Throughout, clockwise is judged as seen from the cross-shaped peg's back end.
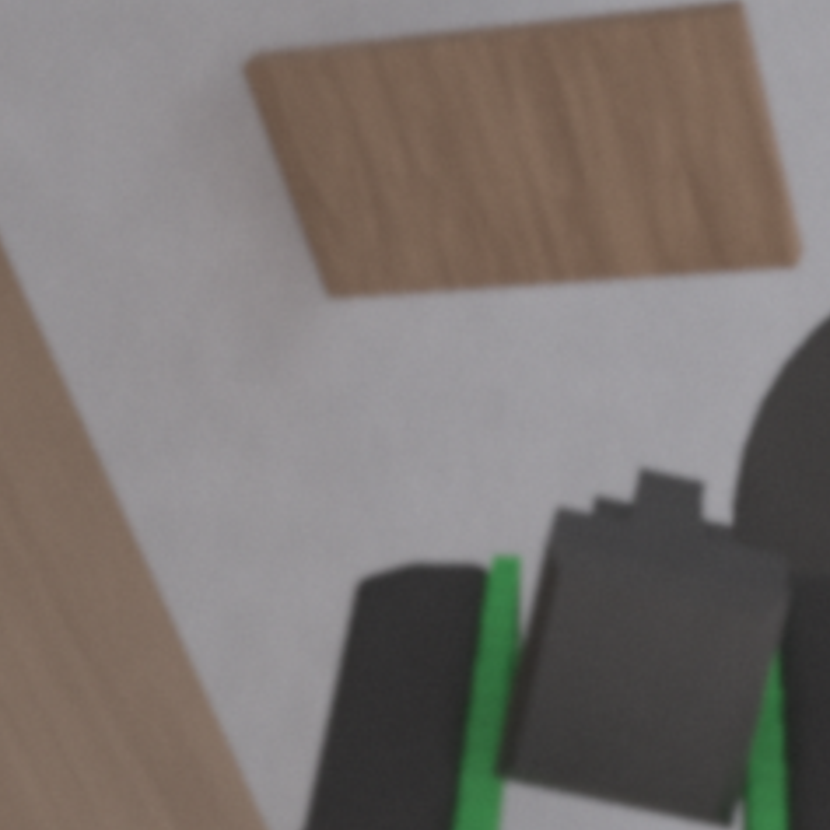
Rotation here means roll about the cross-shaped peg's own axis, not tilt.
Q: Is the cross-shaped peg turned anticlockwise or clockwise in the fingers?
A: Clockwise

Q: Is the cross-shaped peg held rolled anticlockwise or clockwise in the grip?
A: Clockwise
